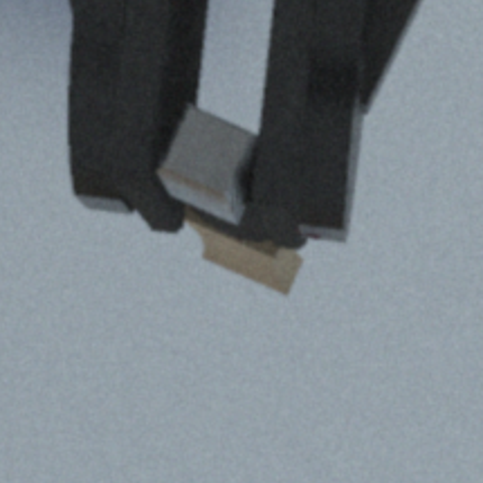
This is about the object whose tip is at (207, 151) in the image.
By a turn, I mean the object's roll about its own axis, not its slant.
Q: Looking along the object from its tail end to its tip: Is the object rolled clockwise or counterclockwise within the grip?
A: counterclockwise
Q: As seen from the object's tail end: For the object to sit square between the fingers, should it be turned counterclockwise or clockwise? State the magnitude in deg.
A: 17.1° clockwise
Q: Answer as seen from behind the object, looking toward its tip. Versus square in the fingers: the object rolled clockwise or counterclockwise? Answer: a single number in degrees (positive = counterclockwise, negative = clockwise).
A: 17.1
